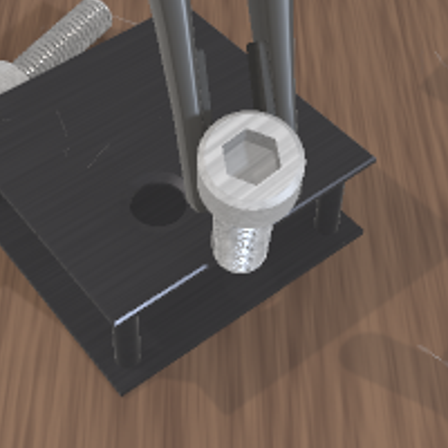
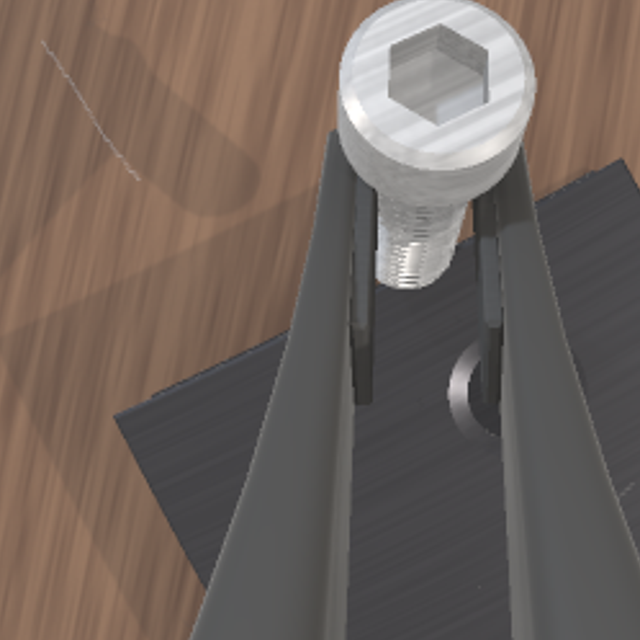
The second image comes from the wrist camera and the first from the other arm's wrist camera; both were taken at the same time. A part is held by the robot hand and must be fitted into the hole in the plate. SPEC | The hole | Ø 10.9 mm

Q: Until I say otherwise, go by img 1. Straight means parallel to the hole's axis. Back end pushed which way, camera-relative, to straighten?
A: Away from the camera.
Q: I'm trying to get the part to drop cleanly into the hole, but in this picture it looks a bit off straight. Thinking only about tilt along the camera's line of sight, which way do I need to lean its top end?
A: Away from the camera
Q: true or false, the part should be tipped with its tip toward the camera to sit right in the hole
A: true
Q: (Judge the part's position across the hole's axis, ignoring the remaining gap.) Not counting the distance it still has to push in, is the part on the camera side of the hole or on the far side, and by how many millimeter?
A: On the camera side, 13.5 mm.
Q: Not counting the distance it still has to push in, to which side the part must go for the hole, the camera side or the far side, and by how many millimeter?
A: To the far side, 13.5 mm.
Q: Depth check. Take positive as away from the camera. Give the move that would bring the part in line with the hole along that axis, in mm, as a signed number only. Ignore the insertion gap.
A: +13.5
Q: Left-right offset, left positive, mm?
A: -15.0 mm
